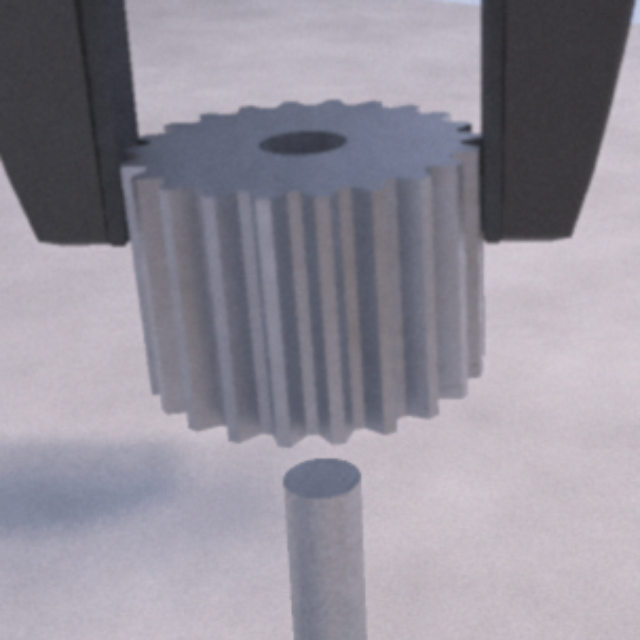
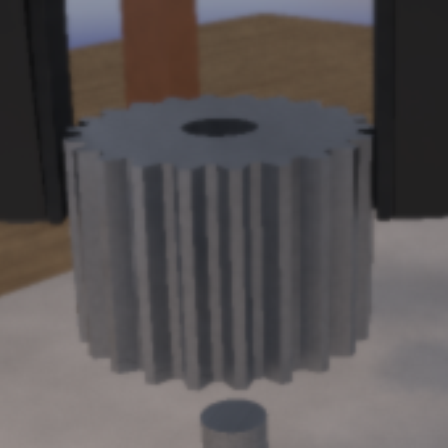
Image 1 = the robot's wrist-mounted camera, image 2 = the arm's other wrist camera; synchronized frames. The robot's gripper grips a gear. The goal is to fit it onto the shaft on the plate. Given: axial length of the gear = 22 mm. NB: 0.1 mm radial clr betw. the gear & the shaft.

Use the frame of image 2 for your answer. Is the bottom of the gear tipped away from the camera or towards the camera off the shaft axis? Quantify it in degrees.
1 degree towards
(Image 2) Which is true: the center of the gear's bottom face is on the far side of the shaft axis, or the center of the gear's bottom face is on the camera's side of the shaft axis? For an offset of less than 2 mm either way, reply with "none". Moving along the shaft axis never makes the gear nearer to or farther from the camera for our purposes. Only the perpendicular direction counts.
none
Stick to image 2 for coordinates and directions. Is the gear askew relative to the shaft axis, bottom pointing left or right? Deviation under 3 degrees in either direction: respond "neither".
neither
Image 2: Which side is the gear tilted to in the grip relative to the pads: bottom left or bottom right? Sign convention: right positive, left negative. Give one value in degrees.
-1
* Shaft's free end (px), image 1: (322, 477)
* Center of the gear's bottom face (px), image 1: (319, 361)
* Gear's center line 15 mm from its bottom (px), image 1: (308, 212)
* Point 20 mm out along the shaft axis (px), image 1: (312, 289)
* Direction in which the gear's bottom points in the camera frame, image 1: [0.03, 0.93, 0.37]
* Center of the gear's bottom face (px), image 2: (224, 321)
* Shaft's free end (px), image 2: (233, 415)
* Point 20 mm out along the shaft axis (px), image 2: (224, 252)
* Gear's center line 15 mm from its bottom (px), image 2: (220, 188)
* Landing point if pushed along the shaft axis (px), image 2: (230, 419)
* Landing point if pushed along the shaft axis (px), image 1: (325, 473)
